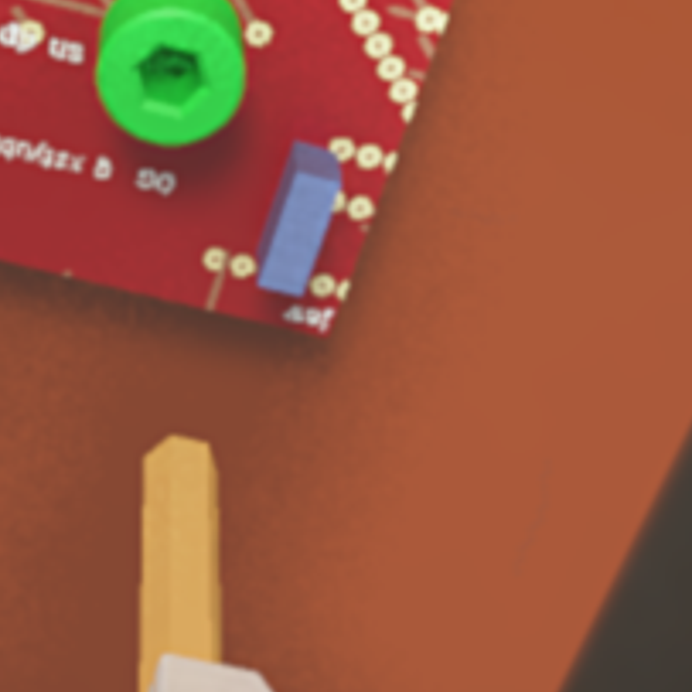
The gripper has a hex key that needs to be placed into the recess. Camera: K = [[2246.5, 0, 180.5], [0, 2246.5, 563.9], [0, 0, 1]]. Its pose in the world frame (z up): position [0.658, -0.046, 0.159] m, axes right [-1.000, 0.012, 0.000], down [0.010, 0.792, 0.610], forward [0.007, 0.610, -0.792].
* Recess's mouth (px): (171, 80)
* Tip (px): (180, 462)
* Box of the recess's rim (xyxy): [138, 50, 203, 110]
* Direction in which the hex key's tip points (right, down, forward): [0.00, -0.61, 0.79]
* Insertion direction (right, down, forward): [0.00, -0.61, 0.79]
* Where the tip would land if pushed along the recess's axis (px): (180, 196)
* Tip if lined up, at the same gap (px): (169, 334)

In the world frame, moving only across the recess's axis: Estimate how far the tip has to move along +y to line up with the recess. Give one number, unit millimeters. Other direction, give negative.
-9.2

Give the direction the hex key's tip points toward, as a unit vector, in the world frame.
[0.00, 0.00, -1.00]

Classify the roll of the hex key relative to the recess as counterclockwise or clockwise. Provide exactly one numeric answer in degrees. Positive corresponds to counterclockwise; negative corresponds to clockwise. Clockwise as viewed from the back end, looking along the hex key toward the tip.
0

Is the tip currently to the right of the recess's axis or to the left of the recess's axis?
Right

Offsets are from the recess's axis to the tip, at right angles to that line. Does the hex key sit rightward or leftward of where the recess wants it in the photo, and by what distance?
Rightward, 0.7 mm

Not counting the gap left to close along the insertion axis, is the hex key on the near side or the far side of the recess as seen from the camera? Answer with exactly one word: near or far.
far

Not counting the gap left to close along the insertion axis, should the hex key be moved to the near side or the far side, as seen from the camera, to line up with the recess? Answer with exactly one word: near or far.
near

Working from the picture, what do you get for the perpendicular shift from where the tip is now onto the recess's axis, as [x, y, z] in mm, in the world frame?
[0.6, -9.2, 0.0]

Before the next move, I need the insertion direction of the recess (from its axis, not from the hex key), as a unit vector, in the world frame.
[0.00, 0.00, -1.00]

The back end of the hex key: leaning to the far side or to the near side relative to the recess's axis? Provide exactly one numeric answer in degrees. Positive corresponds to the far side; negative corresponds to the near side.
0
